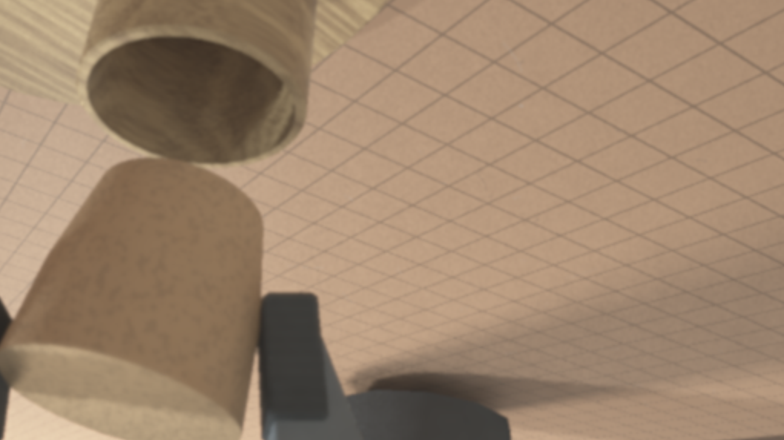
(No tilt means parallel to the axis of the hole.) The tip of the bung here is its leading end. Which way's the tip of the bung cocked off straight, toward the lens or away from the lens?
Away
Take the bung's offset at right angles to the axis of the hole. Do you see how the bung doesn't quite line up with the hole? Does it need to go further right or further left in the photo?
It needs to go further left.
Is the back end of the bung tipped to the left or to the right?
left
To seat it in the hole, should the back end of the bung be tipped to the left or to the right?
right
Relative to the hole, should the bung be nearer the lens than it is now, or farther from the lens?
Nearer
